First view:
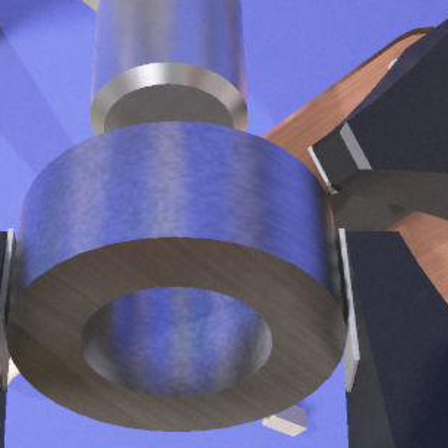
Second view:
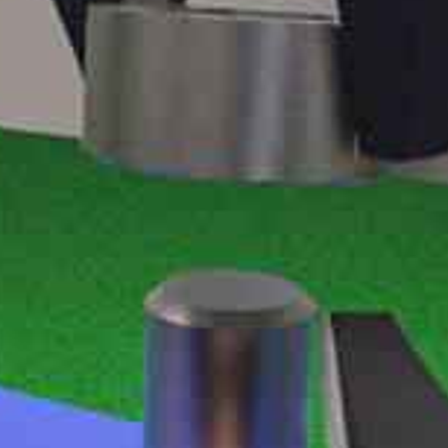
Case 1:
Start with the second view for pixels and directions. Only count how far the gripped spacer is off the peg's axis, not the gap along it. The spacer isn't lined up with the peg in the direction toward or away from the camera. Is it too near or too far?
Too near
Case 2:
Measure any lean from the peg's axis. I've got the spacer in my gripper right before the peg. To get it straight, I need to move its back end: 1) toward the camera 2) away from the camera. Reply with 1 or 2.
1
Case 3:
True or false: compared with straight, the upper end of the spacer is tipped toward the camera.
False
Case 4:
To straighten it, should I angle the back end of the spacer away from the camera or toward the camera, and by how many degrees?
Toward the camera, 2.1 degrees
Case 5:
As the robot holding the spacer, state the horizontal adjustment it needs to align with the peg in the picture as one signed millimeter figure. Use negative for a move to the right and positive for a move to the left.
+0.8 mm
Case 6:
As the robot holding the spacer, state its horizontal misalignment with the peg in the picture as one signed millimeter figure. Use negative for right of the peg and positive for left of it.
-0.8 mm
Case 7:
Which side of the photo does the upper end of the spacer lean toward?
The right.
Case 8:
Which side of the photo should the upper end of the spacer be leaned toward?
The left.
